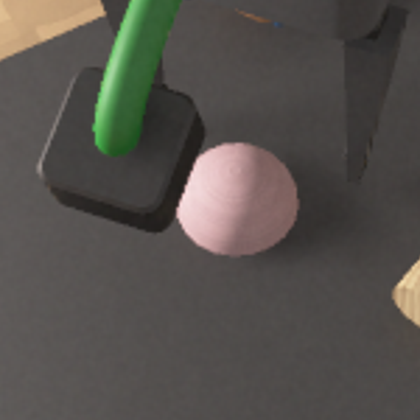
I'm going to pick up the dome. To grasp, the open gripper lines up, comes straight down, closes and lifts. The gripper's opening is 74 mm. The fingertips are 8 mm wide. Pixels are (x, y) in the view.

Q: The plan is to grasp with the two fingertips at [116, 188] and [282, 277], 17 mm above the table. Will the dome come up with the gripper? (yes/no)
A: no
